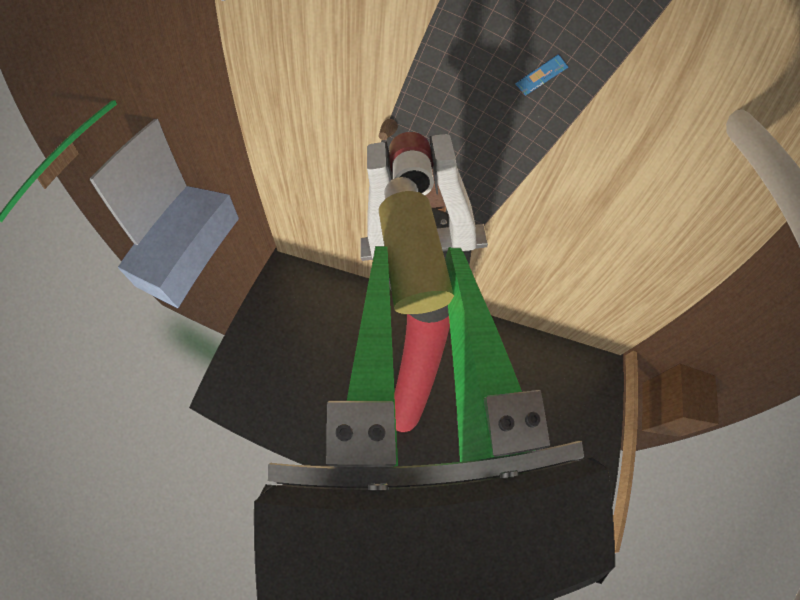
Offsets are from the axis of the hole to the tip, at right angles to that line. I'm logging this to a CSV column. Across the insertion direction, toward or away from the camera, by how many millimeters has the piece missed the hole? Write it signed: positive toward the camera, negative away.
1.6
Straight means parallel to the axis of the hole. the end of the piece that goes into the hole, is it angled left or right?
left
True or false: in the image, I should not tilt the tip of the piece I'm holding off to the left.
True
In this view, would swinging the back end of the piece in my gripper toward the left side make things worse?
No
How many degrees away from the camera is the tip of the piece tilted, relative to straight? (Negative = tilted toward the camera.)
-9.6°
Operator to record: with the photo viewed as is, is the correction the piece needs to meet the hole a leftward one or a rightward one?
Rightward
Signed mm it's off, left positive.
6.6 mm
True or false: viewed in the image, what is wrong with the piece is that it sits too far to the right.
False
